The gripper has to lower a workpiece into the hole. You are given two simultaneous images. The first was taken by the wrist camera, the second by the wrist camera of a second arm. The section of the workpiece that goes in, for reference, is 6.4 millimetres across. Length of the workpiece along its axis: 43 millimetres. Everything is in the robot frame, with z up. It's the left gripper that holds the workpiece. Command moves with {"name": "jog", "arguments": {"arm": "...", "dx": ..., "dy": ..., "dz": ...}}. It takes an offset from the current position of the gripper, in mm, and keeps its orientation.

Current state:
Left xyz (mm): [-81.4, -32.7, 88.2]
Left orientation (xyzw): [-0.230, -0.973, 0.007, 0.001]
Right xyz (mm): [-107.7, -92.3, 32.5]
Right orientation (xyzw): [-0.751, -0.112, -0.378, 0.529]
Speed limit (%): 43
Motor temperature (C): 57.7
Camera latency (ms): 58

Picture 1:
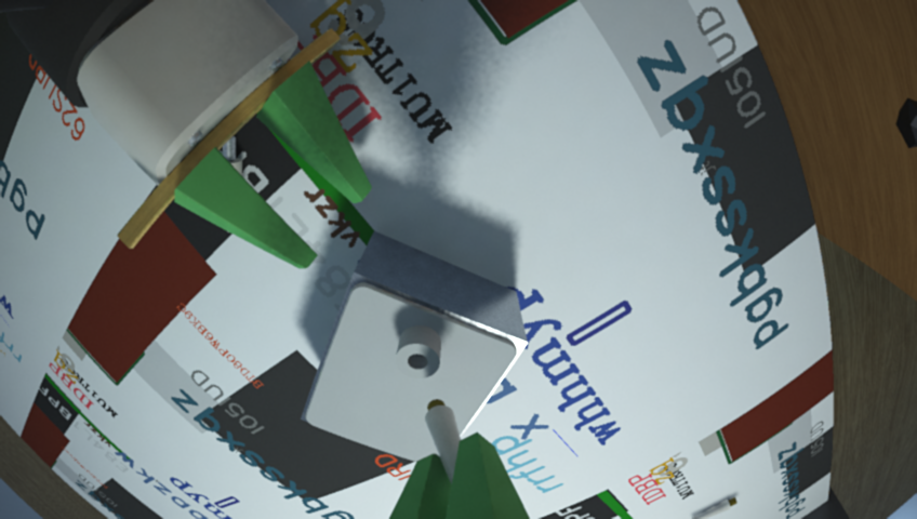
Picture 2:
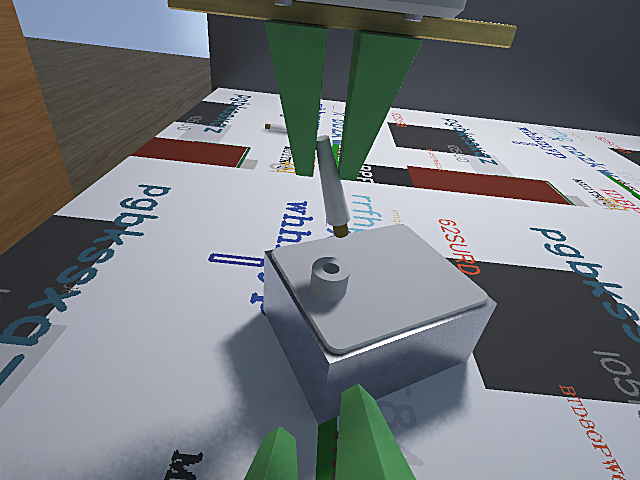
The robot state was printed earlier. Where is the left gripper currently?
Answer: [-81.4, -32.7, 88.2]
